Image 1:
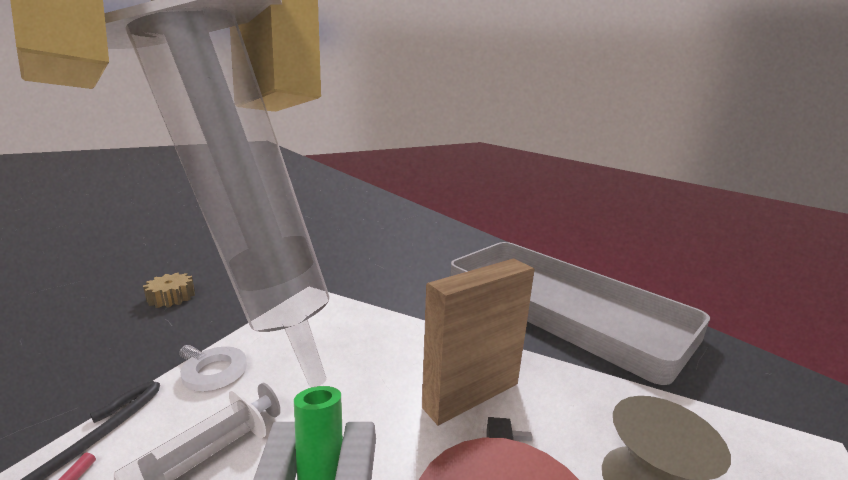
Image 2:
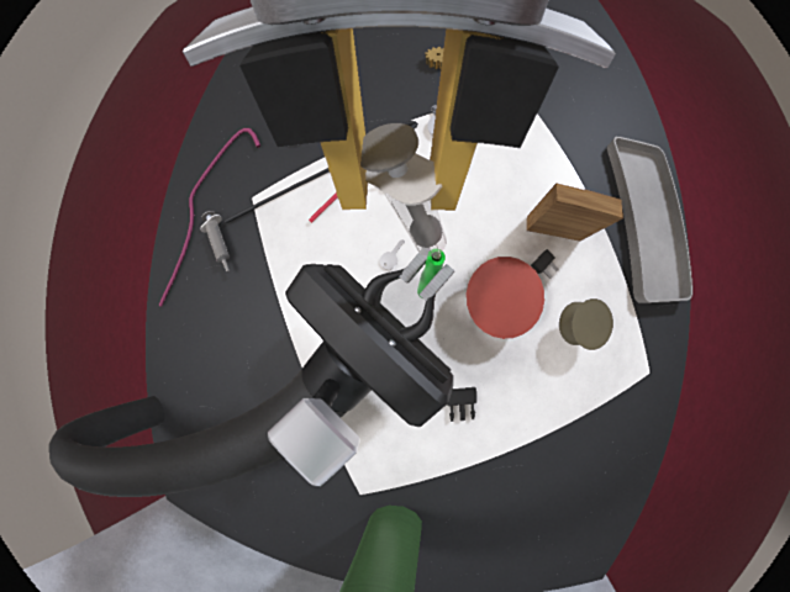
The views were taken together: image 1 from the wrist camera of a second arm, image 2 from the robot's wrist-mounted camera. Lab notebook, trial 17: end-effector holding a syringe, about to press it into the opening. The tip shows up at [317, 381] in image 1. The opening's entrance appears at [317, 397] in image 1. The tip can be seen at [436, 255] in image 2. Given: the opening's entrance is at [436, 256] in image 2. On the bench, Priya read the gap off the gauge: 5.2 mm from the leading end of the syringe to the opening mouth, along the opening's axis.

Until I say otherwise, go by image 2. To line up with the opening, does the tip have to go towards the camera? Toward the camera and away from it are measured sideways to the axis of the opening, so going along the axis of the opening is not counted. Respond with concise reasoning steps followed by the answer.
Image 2: tip at [436, 255], opening at [436, 256]
Image 1: tip at [317, 381], opening at [317, 397]
Let g be the gap along the axis, d the offset away from image 2's camera, and s the offset to the right in image 2
s ≈ -0.1 mm
In image 2 it looks 0.8 mm out along the axis: 0.41 g + 0.91 d = 0.8
In image 1 it looks 3.9 mm out along the axis: 0.89 g + 0.46 d + 0.07 s = 3.9
Solving: g = 5.1 mm, d = -1.4 mm
Answer: no

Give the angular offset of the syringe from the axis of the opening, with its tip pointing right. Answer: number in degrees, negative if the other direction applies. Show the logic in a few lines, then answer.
Tip at [436, 255]
50 mm back along its center line: [420, 217]
If it were straight, that would be at [449, 216]
The difference has a component of 27.8 px left
At about 2.0 px/mm, that's 27.8 / 2.0 = 13.9 mm
Its rear end leans asin(13.9 / 50) = 16° that way, so its tip points right
Answer: 16
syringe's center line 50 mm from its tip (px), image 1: [249, 200]
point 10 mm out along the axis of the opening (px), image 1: [316, 361]
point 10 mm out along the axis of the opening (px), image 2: [438, 250]
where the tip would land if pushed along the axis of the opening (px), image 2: [435, 258]
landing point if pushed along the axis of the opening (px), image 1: [318, 399]

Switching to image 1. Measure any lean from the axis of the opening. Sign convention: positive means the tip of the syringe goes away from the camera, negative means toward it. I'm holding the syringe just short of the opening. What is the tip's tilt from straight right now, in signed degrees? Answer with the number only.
8

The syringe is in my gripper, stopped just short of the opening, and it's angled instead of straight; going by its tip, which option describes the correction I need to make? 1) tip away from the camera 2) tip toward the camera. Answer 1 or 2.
2
